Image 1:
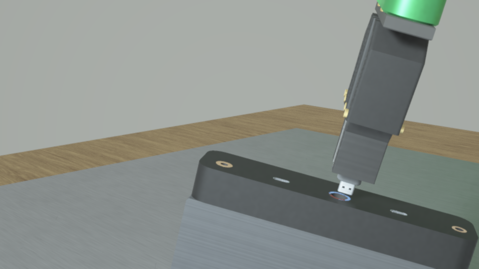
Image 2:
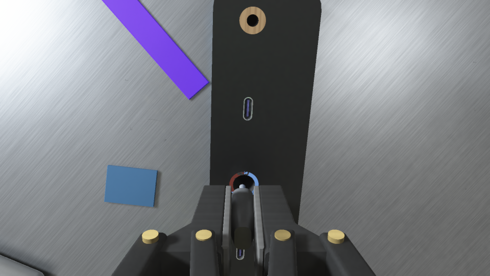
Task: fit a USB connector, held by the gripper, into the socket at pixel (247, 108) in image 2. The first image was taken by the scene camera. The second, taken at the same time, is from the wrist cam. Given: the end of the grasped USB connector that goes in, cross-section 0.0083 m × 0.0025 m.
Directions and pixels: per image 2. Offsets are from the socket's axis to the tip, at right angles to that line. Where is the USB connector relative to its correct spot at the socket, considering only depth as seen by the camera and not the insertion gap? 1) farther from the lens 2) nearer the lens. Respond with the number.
1
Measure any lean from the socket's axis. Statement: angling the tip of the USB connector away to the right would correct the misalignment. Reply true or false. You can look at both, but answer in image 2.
false
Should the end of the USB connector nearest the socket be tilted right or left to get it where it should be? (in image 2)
left
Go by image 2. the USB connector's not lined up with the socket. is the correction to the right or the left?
to the right
